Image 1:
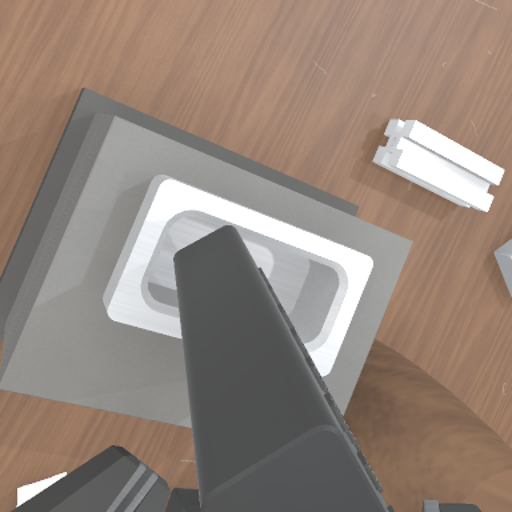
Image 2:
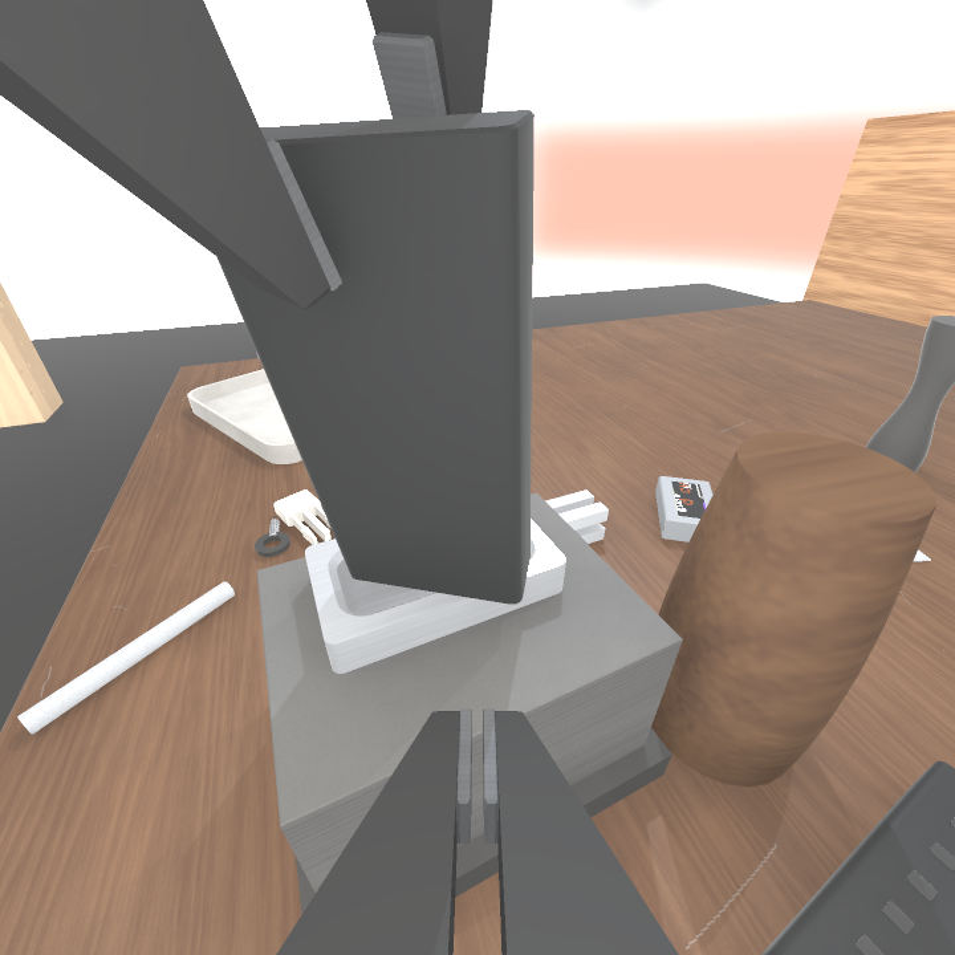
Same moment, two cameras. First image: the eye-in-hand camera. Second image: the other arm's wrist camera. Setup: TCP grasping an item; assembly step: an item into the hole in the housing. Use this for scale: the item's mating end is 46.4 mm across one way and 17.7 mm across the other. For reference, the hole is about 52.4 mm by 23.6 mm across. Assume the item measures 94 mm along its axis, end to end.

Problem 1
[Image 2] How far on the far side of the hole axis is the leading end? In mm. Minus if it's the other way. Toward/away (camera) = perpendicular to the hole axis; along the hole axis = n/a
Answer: -6.6
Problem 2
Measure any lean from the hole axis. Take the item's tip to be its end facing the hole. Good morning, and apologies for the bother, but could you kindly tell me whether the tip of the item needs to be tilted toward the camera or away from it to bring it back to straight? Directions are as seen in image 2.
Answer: Toward
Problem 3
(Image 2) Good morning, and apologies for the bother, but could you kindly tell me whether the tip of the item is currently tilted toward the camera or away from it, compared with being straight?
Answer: Away
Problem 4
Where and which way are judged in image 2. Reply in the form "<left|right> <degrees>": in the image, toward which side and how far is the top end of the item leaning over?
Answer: left 5
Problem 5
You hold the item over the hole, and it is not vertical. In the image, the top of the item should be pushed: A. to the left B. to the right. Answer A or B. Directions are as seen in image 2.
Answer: B
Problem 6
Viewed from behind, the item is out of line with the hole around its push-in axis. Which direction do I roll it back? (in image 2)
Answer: Counterclockwise
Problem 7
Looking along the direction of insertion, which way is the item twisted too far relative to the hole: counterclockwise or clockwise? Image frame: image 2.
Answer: clockwise
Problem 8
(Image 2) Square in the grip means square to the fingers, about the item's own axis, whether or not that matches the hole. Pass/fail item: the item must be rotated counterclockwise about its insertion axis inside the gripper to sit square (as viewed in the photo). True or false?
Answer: False
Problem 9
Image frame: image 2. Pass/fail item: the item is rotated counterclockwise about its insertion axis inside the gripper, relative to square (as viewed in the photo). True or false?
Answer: True
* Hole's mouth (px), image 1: (252, 285)
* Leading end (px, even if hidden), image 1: (243, 311)
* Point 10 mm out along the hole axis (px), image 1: (265, 296)
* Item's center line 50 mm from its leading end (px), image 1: (280, 409)
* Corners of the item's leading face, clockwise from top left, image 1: (171, 255), (231, 223), (308, 361), (255, 393)
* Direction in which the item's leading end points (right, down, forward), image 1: [-0.27, -0.19, 0.94]
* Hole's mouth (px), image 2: (434, 554)
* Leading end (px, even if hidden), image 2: (440, 564)
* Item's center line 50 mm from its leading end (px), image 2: (409, 408)
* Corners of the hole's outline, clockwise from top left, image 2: (332, 555), (498, 508), (535, 553), (349, 615)
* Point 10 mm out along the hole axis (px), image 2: (432, 526)
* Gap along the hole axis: 2.2 mm
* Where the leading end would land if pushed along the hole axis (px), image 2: (440, 570)
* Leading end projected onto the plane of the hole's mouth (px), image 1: (241, 308)
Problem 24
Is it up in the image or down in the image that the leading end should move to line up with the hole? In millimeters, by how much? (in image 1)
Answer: Up, 5.9 mm
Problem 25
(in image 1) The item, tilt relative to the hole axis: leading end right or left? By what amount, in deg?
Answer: Right, 10 degrees
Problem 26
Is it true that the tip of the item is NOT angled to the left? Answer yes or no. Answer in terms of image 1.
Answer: yes
